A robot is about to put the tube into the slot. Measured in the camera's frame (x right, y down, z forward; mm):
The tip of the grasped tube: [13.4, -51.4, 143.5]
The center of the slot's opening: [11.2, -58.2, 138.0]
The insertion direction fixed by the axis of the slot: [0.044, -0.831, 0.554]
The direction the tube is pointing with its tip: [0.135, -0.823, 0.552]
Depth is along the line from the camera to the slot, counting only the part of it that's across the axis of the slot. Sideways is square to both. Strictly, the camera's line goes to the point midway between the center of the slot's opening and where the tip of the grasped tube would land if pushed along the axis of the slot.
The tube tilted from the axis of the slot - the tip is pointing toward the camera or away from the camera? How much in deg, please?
away, 1°
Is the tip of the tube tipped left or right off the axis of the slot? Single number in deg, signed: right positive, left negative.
5
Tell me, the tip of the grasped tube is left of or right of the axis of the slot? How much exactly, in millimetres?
right, 1.6 mm
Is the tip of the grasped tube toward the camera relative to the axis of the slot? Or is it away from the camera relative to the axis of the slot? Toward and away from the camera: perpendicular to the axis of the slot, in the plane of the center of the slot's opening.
away
